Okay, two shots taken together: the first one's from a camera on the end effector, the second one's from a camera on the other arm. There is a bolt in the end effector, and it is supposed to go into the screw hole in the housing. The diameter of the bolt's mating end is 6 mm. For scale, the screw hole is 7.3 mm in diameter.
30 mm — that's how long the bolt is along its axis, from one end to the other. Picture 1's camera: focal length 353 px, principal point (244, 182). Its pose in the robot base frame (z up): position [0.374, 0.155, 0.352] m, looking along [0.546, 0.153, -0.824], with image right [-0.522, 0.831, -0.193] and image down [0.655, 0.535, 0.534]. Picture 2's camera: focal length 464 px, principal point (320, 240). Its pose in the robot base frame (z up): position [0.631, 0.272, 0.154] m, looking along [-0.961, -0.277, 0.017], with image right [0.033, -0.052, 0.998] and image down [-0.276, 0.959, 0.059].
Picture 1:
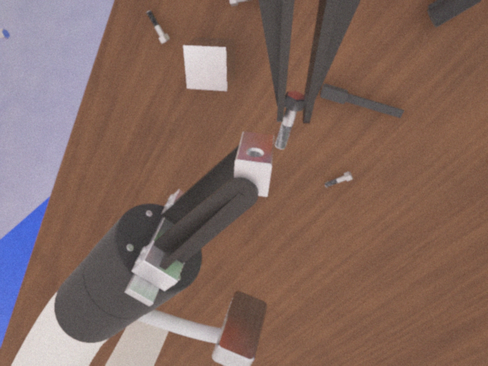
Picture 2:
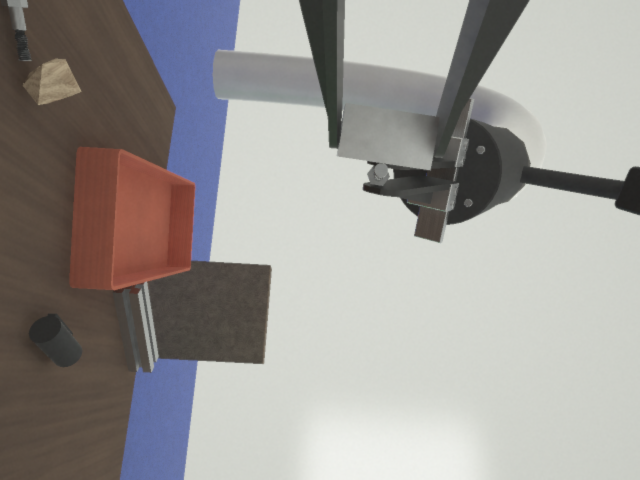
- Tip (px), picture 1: (280, 146)
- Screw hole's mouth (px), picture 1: (254, 152)
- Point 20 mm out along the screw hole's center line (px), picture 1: (258, 117)
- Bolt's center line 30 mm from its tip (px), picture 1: (296, 95)
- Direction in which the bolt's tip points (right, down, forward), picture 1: [-0.19, 0.74, 0.64]
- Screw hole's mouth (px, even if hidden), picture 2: (398, 140)
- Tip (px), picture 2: (381, 170)
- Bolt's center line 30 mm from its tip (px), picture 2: (378, 176)
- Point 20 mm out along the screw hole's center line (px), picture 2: (391, 140)
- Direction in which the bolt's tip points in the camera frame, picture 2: [-0.08, 0.06, -0.99]
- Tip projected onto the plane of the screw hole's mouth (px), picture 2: (382, 170)
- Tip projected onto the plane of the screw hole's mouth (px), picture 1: (279, 151)
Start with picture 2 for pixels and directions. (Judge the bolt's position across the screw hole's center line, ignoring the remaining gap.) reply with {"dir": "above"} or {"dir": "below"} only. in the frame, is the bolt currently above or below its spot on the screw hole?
{"dir": "below"}
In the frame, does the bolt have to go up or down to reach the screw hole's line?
It has to go up in the frame.
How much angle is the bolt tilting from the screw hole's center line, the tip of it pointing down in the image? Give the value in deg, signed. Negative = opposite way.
-7.7
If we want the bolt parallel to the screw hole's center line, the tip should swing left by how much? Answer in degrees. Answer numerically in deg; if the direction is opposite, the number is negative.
-4.0
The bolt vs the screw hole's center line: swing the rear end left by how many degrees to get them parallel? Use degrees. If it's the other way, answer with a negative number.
4.0
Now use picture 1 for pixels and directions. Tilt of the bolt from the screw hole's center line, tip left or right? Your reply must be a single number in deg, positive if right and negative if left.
-7.1
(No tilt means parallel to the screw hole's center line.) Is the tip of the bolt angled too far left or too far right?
Too far left
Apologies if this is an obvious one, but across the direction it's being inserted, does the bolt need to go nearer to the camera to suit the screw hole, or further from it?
nearer
